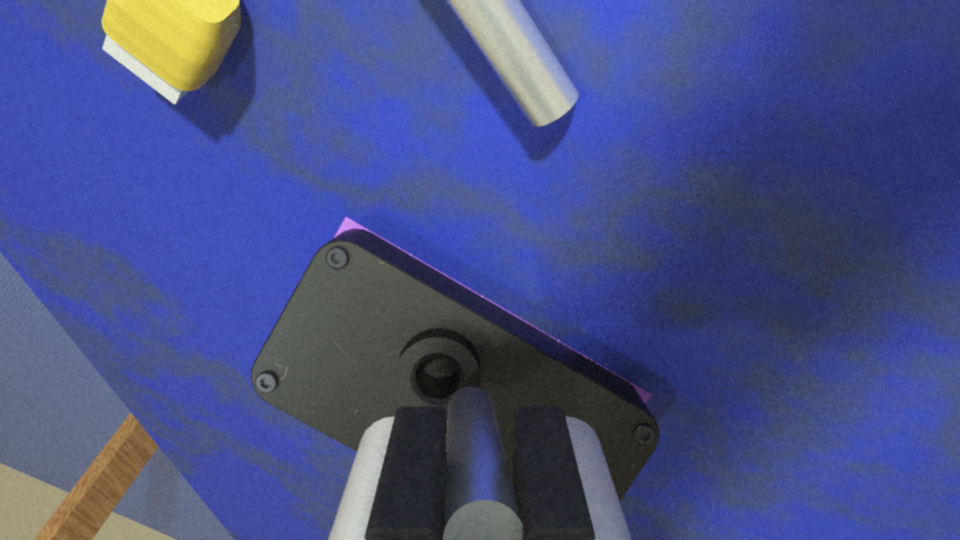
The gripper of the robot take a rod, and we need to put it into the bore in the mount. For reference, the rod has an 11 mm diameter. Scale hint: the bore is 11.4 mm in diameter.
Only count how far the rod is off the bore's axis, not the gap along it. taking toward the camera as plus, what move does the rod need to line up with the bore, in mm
+3.9 mm

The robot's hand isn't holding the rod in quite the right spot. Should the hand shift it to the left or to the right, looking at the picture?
It should shift it to the left.

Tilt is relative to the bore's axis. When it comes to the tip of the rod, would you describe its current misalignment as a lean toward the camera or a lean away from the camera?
Away

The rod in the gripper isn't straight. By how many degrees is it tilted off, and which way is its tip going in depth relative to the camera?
9°, tip away from the camera
